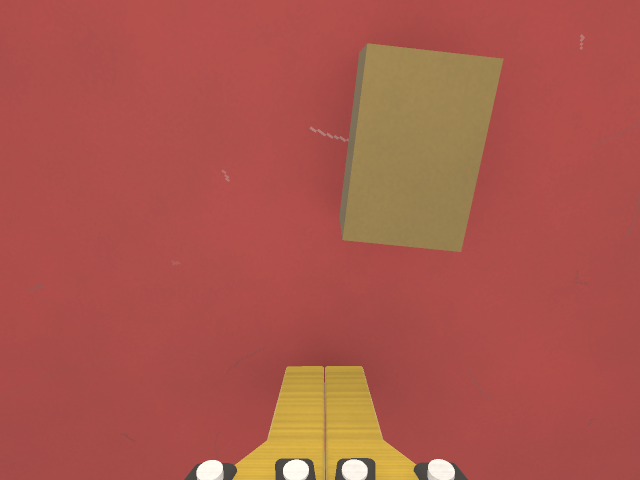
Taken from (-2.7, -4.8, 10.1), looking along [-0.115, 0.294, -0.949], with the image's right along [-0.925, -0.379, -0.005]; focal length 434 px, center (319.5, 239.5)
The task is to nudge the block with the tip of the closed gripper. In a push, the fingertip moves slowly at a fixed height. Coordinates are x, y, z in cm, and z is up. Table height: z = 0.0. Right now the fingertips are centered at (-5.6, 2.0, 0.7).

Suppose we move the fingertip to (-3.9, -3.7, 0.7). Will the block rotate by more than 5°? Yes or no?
Yes

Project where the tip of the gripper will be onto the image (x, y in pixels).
(351, 166)

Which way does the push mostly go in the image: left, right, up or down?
up

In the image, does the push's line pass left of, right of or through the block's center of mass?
Left of it
